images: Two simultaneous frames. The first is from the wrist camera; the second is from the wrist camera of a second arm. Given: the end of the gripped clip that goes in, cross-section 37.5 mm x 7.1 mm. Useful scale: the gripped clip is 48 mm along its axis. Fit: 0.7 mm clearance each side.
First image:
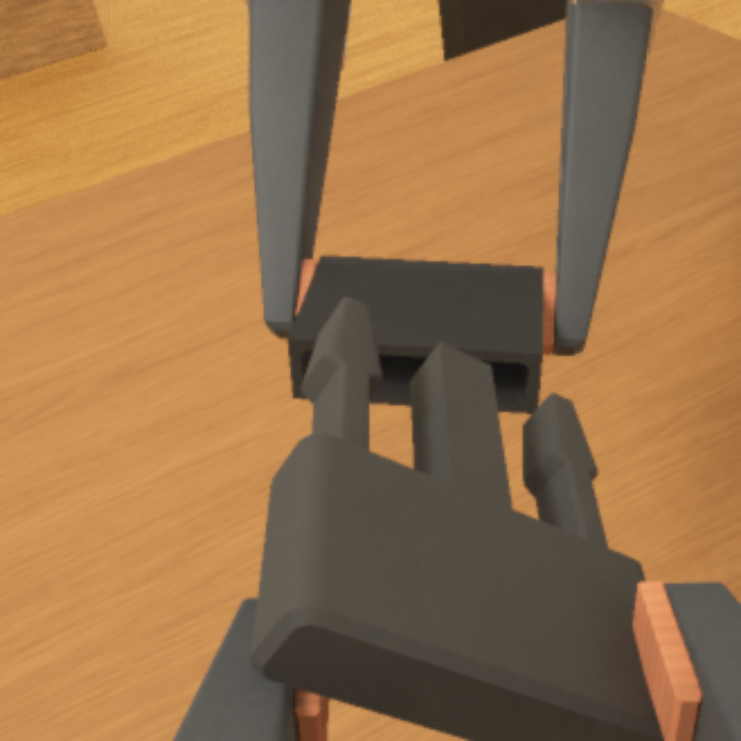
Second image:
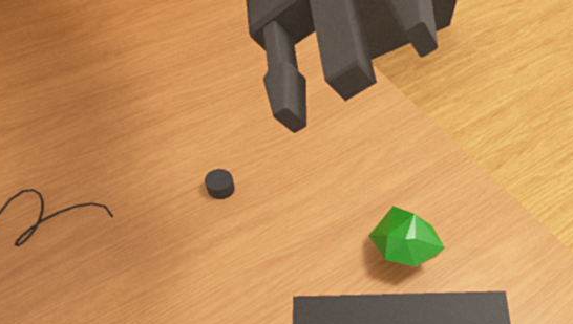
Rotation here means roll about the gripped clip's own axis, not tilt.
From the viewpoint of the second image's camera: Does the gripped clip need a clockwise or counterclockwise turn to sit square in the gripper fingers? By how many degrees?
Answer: clockwise, 31.3°

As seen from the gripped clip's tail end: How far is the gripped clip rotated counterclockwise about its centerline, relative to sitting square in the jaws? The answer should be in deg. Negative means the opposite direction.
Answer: -31.3
